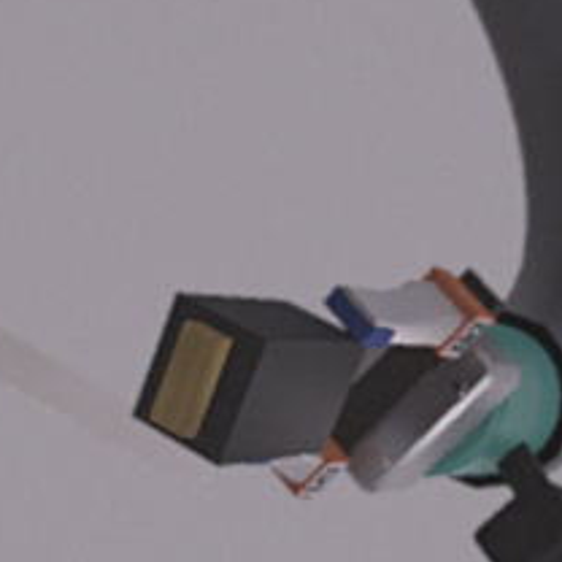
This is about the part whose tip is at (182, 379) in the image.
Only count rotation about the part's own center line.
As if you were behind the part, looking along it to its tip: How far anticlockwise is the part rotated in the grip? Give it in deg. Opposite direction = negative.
-21

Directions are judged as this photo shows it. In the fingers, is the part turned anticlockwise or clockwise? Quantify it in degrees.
anticlockwise, 21°

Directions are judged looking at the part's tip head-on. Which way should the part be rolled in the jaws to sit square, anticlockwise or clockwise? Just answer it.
clockwise

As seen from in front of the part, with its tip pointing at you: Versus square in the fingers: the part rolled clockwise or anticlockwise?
anticlockwise
